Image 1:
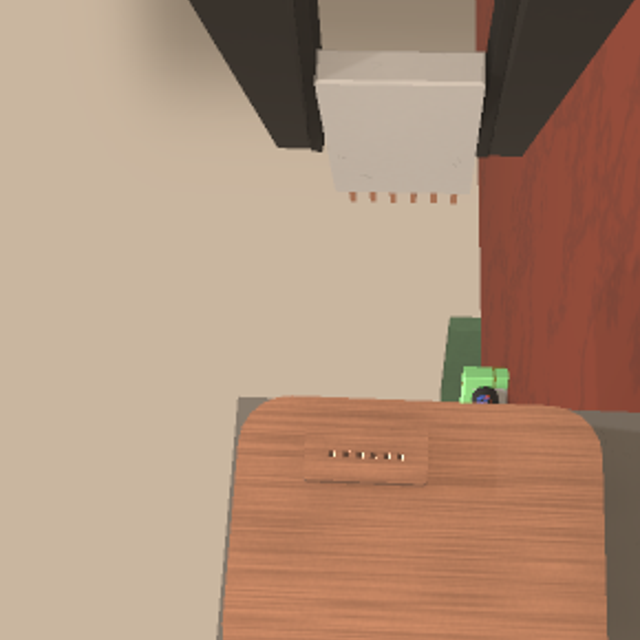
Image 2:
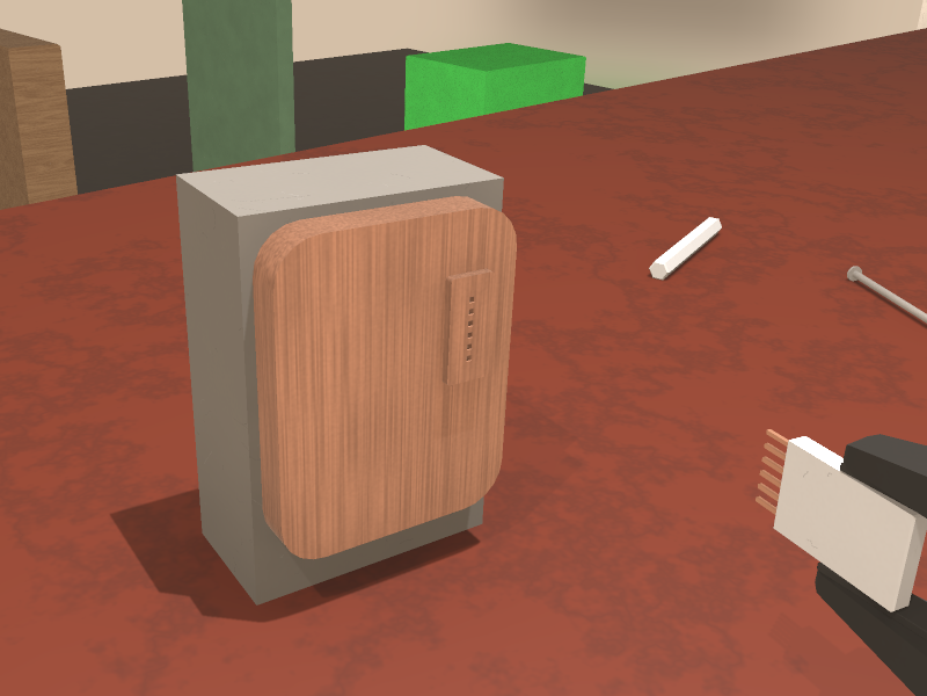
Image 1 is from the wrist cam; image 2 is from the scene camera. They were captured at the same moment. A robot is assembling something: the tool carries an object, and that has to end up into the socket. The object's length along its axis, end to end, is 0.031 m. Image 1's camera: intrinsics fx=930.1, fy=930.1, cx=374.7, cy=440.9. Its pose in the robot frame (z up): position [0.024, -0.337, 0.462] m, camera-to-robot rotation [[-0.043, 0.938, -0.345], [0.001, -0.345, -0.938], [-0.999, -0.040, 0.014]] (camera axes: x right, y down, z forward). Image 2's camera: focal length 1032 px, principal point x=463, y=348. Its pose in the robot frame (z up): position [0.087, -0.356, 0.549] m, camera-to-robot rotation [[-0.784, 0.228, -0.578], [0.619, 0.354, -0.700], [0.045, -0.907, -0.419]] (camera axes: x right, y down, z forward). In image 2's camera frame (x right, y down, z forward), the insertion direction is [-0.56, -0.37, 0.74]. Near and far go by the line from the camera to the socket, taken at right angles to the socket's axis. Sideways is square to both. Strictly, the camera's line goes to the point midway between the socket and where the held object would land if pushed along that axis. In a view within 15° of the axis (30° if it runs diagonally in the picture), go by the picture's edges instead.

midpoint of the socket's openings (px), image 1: x=366, y=455
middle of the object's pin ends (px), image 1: x=403, y=200
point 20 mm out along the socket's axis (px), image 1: x=364, y=422
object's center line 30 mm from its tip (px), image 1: x=400, y=69
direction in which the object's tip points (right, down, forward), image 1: [0.04, 0.16, 0.99]
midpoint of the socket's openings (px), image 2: x=470, y=329
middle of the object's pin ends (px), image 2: x=762, y=465
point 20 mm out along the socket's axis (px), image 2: x=532, y=368
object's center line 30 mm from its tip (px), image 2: x=909, y=561
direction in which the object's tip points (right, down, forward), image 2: [-0.46, -0.36, 0.81]
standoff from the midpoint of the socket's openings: 61 mm
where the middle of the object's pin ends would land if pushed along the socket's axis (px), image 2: x=536, y=333
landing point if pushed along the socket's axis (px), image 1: x=394, y=369
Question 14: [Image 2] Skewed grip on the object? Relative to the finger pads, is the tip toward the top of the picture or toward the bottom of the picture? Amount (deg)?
down, 2 degrees
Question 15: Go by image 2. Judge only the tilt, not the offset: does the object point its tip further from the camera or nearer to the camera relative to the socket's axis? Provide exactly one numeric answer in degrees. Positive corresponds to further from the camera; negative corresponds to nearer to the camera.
7
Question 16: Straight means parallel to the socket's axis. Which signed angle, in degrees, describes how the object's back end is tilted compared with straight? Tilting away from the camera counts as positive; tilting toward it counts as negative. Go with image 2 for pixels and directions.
-7°
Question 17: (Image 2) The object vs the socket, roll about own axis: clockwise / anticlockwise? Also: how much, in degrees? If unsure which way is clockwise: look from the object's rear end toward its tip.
0 degrees
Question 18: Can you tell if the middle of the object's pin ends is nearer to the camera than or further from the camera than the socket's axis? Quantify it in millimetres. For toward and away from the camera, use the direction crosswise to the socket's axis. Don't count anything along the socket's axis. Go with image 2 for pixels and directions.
further, 17 mm
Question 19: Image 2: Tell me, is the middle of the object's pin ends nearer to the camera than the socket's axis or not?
no
